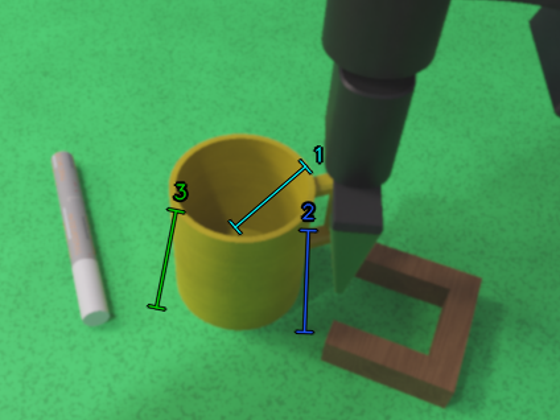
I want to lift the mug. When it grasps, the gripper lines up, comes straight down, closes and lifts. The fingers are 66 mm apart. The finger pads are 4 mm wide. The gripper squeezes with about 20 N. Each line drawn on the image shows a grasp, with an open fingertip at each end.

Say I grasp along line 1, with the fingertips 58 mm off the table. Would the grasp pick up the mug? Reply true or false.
true
